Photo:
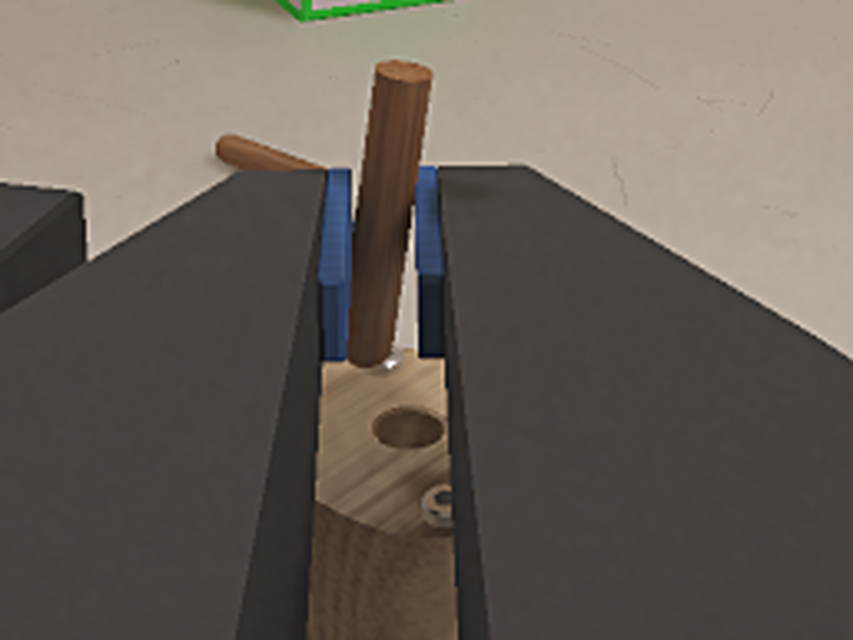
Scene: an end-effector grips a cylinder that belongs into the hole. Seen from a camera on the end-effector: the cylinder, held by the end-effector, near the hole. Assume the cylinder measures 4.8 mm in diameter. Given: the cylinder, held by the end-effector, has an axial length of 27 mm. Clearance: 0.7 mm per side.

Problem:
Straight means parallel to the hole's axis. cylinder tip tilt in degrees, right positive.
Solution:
-8.5
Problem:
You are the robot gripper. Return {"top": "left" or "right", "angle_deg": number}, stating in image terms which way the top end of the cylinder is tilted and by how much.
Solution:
{"top": "right", "angle_deg": 8.5}
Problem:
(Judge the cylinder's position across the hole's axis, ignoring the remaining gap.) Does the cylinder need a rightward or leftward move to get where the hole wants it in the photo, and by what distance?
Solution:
Rightward, 3.9 mm
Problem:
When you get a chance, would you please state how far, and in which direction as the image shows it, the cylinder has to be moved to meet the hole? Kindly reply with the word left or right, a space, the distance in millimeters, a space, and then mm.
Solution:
right 3.9 mm
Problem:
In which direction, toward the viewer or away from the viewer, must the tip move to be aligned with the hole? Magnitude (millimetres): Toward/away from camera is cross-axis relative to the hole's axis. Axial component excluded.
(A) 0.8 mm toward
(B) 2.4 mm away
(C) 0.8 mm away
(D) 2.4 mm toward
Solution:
C
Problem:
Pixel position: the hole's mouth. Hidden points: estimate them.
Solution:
(409, 427)
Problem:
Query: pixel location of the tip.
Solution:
(362, 364)
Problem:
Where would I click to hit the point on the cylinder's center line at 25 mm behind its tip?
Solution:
(401, 92)
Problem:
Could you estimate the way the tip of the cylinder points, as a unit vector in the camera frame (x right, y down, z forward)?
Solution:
[-0.14, 0.96, 0.24]
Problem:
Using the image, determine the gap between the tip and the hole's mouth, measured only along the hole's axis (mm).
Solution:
6.8 mm
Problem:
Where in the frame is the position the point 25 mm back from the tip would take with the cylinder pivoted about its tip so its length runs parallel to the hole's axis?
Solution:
(355, 89)
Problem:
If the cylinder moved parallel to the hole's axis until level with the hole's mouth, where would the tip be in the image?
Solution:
(364, 434)
